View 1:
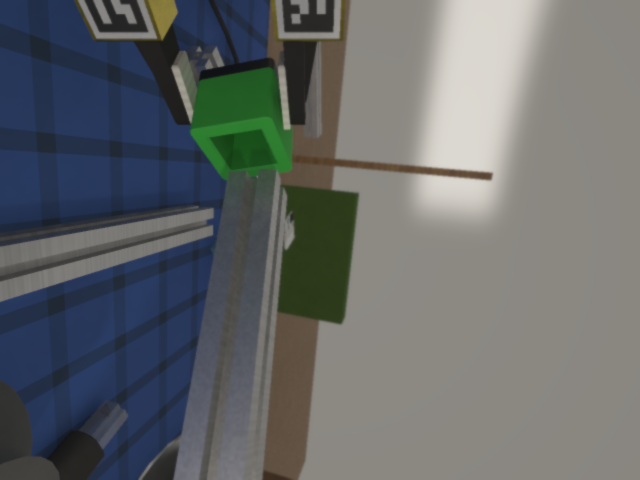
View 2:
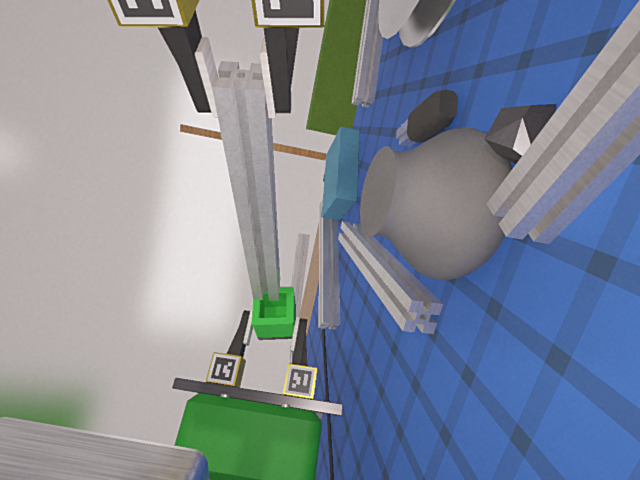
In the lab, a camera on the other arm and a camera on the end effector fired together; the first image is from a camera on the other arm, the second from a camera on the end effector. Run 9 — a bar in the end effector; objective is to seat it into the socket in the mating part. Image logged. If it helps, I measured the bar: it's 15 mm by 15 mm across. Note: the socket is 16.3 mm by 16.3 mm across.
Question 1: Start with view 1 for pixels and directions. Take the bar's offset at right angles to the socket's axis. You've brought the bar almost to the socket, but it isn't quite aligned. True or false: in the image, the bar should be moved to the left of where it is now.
True
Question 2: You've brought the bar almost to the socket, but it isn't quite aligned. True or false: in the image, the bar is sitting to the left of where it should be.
False
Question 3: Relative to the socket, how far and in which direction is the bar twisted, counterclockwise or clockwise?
It's twisted 3° clockwise.
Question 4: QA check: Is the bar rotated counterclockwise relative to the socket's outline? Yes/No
No
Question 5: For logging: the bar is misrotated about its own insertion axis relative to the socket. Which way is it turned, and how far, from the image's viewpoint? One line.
clockwise 3 degrees
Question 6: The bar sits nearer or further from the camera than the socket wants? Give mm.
Further, 4.9 mm.
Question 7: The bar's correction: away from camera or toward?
Toward the camera.
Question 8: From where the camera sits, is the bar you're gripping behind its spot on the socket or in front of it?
Behind
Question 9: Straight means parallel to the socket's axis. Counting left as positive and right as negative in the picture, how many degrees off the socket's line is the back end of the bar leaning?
4°
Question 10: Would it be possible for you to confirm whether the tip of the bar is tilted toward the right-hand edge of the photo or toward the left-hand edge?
It is tilted toward the right-hand edge.
